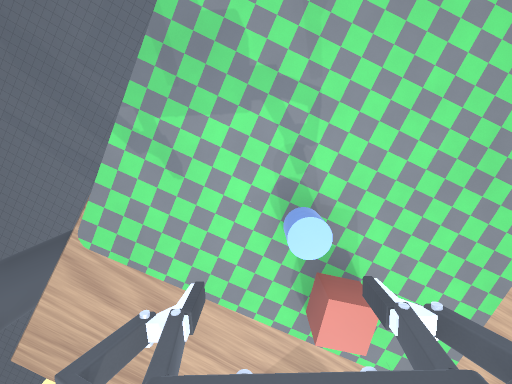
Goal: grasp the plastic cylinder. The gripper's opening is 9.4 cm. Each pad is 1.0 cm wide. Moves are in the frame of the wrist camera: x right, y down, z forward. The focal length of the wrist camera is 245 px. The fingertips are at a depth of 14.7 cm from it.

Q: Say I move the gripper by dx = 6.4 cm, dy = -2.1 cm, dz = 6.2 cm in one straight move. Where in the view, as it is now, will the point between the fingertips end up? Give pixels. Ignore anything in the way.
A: (349, 234)

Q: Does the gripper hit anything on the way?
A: Yes.

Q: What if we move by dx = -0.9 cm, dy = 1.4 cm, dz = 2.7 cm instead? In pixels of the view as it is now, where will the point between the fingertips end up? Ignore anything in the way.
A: (265, 293)

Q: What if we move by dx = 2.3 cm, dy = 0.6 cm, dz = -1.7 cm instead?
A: (328, 311)
